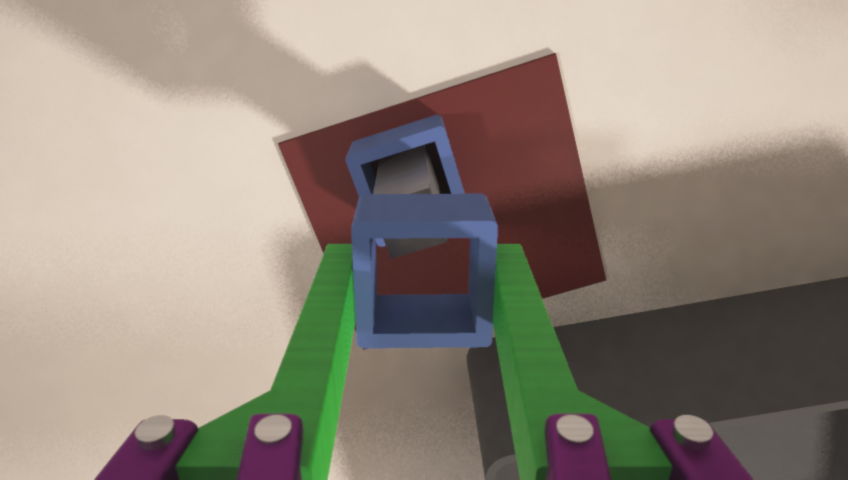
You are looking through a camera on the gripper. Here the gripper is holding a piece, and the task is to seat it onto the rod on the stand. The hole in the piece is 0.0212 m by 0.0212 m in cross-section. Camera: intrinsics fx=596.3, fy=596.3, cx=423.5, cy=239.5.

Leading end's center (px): (422, 252)
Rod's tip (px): (409, 224)
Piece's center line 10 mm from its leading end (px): (423, 271)
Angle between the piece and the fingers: 6.0°
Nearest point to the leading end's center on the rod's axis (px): (409, 233)
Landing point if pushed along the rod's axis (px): (422, 242)
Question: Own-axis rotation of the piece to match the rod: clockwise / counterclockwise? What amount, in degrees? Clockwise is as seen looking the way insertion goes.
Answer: 17.6° counterclockwise
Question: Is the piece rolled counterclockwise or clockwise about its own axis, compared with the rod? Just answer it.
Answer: Clockwise
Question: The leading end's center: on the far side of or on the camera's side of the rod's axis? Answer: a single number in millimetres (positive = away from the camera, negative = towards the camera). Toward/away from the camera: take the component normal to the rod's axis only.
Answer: 4.7
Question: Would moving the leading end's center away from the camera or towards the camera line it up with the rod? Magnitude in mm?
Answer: 4.7 mm towards
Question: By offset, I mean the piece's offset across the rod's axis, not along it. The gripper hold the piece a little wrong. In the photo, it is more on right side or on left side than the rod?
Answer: Right side
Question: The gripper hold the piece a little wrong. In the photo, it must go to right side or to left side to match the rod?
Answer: Left side
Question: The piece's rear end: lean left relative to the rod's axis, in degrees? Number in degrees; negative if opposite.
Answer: 0.0
